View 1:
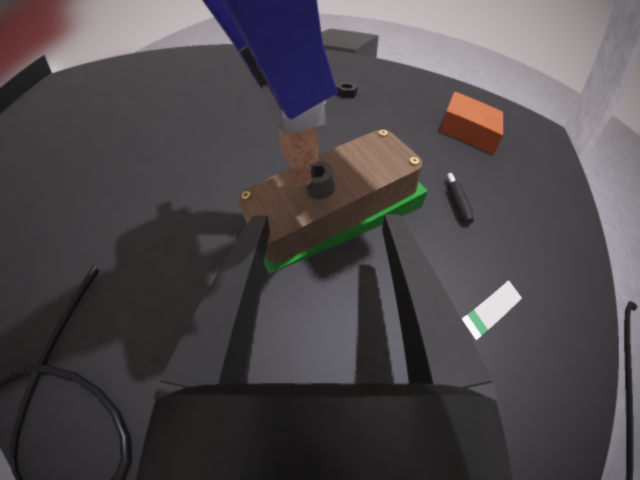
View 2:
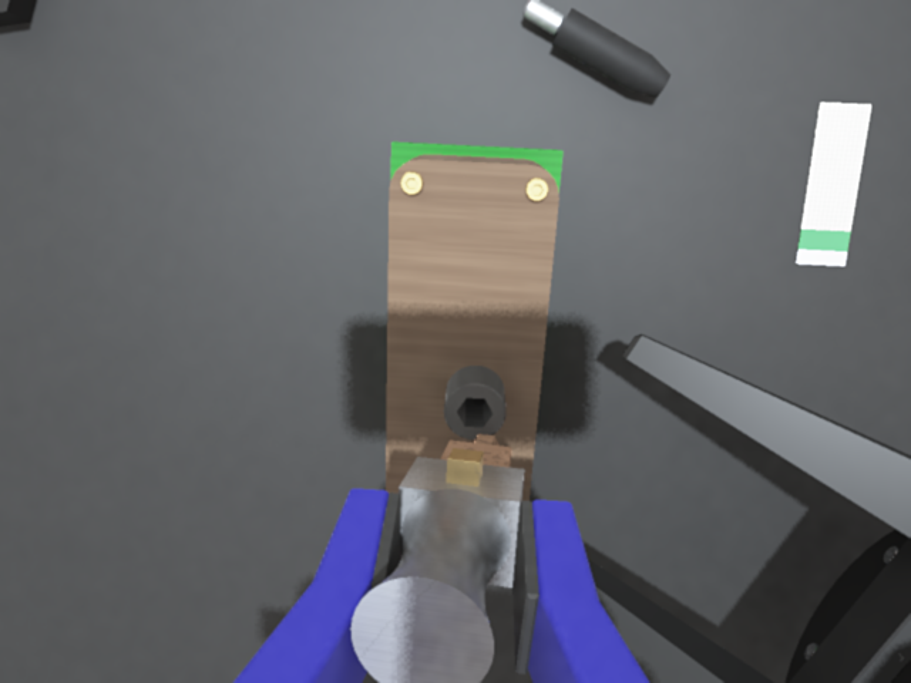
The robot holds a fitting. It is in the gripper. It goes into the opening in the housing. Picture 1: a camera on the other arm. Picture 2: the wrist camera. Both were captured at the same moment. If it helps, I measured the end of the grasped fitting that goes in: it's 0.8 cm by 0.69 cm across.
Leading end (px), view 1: (303, 181)
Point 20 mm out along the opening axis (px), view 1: (310, 140)
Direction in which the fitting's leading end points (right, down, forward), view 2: [0.16, -0.19, 0.97]
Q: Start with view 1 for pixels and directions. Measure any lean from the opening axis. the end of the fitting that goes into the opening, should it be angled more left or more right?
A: right
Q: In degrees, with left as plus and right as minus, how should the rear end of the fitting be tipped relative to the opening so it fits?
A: +6°
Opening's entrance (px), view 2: (474, 412)
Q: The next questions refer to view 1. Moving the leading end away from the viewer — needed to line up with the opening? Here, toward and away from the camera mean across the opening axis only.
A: Yes
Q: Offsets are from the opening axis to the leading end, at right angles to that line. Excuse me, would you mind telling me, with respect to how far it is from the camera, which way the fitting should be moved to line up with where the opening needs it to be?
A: Farther from the camera
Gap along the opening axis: 0.9 mm
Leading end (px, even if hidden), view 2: (485, 447)
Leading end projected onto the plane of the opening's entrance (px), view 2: (485, 445)
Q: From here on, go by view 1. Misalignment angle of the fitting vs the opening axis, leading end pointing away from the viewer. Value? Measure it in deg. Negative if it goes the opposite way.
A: -9
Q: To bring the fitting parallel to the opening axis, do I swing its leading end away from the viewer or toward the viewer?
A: Away
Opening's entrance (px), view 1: (317, 171)
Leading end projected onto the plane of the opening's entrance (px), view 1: (303, 183)
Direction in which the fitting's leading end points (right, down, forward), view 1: [0.08, 0.66, 0.74]
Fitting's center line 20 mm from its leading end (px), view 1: (298, 145)
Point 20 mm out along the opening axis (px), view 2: (473, 452)
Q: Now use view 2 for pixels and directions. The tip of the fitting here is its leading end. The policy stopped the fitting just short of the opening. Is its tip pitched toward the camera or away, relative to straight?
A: Its tip is pitched away from the camera.
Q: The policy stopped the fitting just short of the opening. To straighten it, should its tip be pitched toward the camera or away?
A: Its tip should be pitched toward the camera.
